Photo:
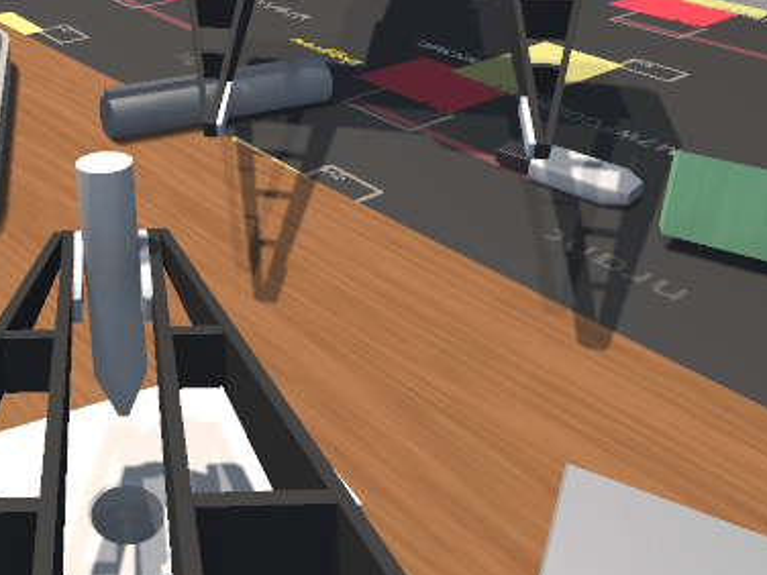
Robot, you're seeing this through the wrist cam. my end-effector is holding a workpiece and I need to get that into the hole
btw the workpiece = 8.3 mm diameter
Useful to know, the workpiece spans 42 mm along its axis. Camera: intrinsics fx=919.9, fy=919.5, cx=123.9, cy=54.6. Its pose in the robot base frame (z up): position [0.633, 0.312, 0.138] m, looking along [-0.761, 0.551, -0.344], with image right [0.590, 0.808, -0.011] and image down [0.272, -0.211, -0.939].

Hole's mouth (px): (127, 511)
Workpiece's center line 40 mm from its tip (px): (105, 175)
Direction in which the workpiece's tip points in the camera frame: [0.07, 0.96, 0.26]
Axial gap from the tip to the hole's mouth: 11 mm
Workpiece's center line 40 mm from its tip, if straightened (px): (120, 184)
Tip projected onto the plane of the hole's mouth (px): (124, 469)
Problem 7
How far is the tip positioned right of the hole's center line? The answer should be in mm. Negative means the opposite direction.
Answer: 0
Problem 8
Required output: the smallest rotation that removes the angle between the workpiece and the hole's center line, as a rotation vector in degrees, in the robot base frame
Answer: [0, 6, 0]
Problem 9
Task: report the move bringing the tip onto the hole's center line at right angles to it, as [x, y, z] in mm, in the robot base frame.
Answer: [7.1, -4.6, 0.0]
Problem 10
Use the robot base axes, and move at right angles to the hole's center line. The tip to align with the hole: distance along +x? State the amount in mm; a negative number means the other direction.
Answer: +7
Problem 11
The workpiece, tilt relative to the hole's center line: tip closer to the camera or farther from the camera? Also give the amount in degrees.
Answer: Closer, 5°
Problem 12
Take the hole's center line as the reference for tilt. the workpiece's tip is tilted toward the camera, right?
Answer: yes
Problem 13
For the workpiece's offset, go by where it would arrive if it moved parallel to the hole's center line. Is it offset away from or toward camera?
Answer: Away
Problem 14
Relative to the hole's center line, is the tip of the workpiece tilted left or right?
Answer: Right
